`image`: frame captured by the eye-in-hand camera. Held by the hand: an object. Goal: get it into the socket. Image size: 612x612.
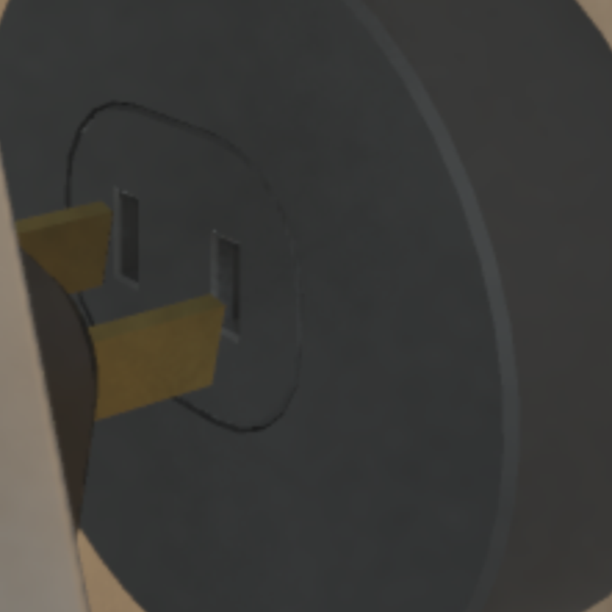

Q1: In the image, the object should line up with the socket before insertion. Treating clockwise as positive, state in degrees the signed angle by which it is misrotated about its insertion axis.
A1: +13°
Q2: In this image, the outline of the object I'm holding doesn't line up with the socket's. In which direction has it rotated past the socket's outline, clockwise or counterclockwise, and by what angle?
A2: Clockwise, 13°.
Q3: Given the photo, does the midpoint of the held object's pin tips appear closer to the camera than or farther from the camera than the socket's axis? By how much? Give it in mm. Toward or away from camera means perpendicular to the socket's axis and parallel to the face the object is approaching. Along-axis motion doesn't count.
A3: closer, 15.7 mm
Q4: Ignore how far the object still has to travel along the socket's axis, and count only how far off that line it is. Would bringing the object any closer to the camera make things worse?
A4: Yes
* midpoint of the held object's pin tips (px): (158, 288)
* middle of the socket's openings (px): (173, 261)
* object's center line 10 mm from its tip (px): (39, 320)
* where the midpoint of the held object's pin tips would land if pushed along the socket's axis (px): (299, 249)
